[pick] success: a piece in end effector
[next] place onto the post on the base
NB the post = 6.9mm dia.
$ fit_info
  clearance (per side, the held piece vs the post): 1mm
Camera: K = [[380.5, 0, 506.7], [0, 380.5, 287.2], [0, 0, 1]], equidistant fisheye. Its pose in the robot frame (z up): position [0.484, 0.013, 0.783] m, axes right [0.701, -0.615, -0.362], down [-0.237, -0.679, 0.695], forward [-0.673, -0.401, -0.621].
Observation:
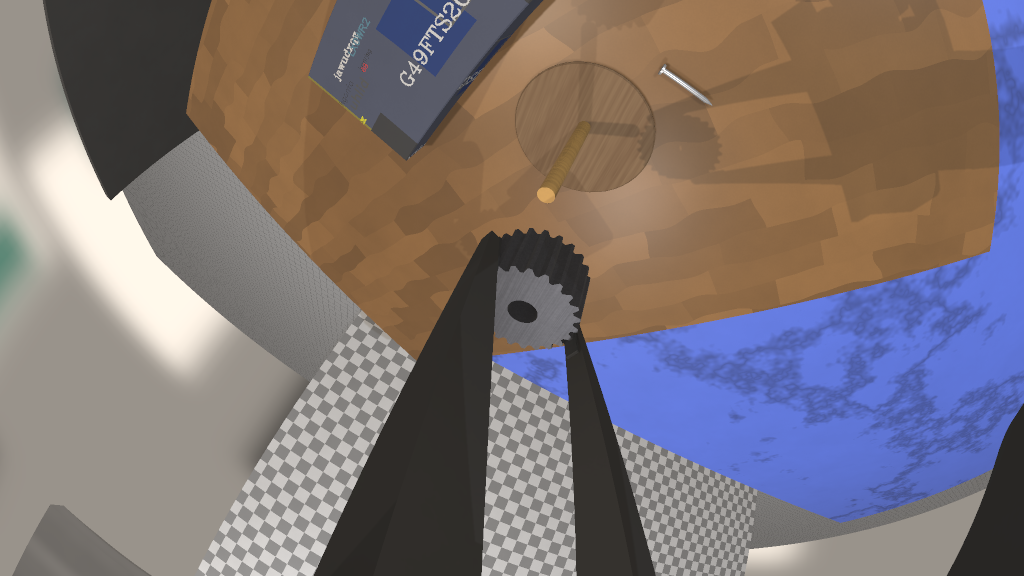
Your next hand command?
Tilt the piece's back end 5° away from the camera, pivoting on its leading end. Shift the piece 9.2 mm left and 4.1 mm towards the camera. Then slide it straight on.
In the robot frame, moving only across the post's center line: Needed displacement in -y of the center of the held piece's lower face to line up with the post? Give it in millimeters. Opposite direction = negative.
-10.0
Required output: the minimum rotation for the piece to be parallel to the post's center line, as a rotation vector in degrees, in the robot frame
[1, -5, 0]
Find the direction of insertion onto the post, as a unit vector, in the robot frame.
[0.00, 0.00, -1.00]
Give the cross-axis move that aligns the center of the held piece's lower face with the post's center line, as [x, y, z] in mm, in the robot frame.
[-1.4, 10.0, 0.0]
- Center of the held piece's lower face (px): (538, 272)
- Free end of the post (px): (546, 195)
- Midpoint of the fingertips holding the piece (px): (532, 280)
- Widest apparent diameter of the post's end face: 19 px
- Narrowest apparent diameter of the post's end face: 15 px
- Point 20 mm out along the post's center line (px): (528, 227)
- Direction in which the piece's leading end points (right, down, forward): [0.30, -0.66, 0.69]
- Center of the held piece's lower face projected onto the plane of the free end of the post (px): (564, 214)
